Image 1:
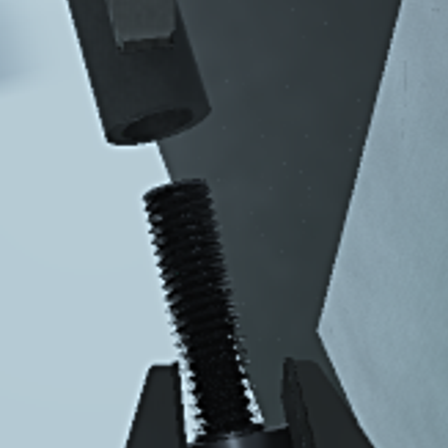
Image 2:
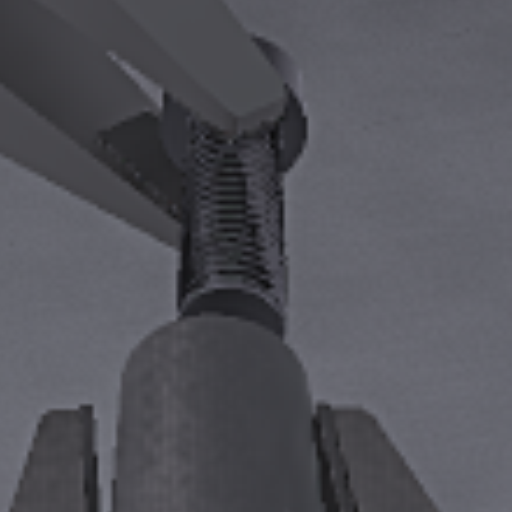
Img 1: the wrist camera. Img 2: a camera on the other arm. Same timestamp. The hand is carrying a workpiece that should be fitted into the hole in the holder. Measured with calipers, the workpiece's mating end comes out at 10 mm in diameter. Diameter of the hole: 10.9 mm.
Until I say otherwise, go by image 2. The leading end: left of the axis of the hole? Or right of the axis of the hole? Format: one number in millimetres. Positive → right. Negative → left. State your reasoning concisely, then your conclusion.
Leading end at (230, 329), hole at (214, 393)
Gap along the axis ≈ 9.4 mm
Pushed straight in, it lands at (233, 394)
Its miss has a component of 19.0 px right
Scale that way ≈ 12.25 px/mm
Offset = 19.0 / 12.25 = 1.6 mm
Final answer: 1.6
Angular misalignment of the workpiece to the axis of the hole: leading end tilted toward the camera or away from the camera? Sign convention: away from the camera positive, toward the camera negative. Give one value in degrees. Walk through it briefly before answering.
Leading end at (230, 329)
30 mm back along its center line: (233, 149)
If it were straight, that would be at (225, 165)
The difference has a component of 16.1 px toward the camera
At about 8.37 px/mm, that's 16.1 / 8.37 = 1.9 mm
Its tail end leans asin(1.9 / 30) = 4° that way, so its leading end points away from the camera
Final answer: 4
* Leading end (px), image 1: (175, 189)
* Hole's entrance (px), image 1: (158, 124)
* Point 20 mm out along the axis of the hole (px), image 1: (198, 258)
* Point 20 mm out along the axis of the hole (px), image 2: (211, 263)
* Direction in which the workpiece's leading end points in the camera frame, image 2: [-0.18, 0.47, -0.86]
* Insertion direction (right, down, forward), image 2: [-0.16, 0.41, -0.90]
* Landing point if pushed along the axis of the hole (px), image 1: (157, 128)
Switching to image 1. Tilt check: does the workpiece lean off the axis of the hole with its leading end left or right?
Right
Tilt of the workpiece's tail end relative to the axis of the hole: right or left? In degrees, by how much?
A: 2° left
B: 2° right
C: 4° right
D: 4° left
D
